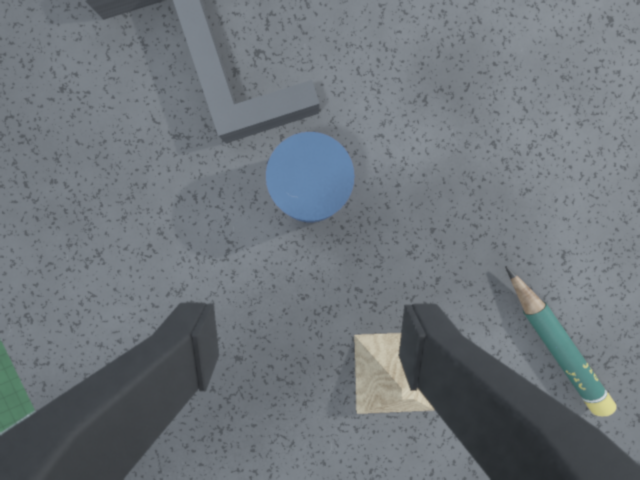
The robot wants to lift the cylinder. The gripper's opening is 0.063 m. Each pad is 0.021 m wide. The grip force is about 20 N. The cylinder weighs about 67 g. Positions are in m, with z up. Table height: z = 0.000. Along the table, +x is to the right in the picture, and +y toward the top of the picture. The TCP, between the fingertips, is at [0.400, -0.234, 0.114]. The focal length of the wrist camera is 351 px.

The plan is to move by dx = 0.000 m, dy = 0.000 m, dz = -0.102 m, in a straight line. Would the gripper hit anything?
No.

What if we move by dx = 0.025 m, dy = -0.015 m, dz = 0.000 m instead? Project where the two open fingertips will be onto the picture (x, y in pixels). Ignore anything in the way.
[290, 372] and [471, 372]

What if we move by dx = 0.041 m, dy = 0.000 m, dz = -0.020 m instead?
[334, 315] and [489, 315]

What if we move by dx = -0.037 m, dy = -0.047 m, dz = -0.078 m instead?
[188, 374] and [300, 374]
